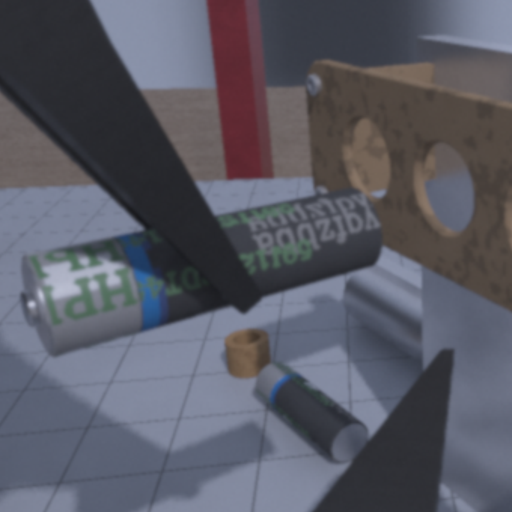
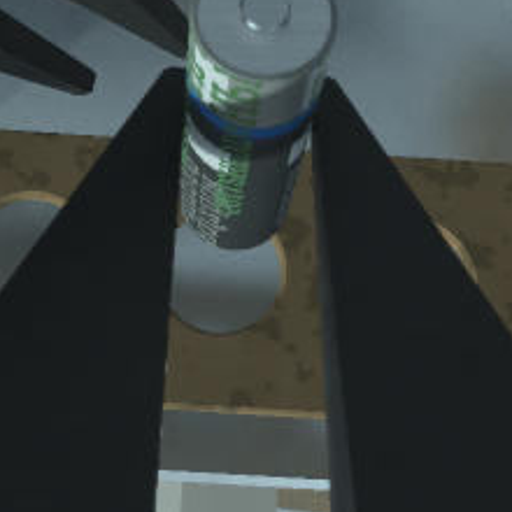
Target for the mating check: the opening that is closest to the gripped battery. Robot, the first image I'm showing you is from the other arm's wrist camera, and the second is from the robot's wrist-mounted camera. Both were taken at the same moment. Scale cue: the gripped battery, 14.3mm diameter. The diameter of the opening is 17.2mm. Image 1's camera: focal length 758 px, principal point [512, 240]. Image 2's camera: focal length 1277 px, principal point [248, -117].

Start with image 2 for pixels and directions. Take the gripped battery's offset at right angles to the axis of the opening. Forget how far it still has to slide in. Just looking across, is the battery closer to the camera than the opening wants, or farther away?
farther away

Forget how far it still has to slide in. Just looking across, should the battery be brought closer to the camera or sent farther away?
closer

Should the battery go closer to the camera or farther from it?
Closer
